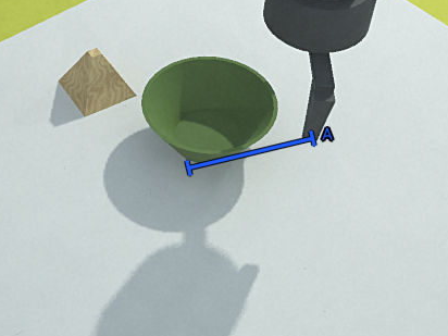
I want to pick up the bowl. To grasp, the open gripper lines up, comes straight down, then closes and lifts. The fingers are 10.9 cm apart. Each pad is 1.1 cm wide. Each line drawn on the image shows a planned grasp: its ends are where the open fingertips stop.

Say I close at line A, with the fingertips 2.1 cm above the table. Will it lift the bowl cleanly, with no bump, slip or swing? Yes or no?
No
